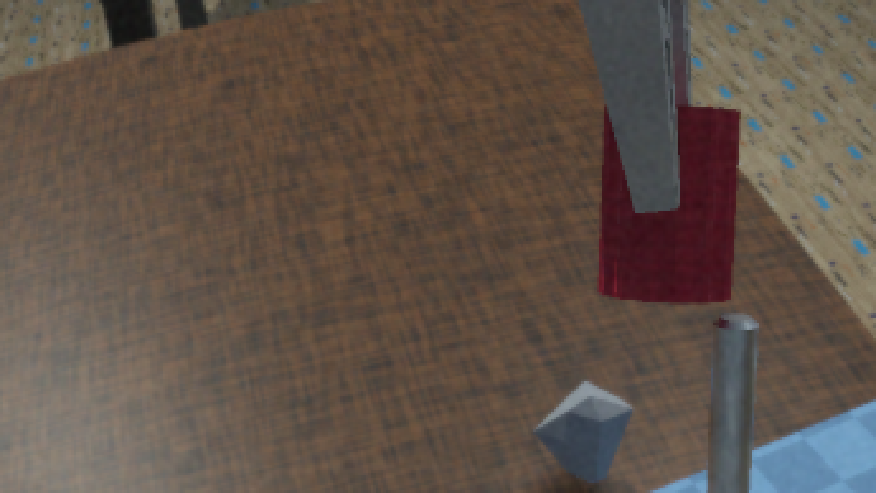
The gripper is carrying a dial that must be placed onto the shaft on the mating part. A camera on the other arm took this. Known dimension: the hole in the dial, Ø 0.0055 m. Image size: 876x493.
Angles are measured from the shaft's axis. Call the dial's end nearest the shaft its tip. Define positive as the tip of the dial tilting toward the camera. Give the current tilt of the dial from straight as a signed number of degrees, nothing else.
8
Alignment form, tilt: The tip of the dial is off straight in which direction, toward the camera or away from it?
The tip is off straight by 8° toward the camera.
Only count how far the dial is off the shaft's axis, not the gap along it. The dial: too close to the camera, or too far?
Too far
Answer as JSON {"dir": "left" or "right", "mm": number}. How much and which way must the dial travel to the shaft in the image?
{"dir": "right", "mm": 8.3}
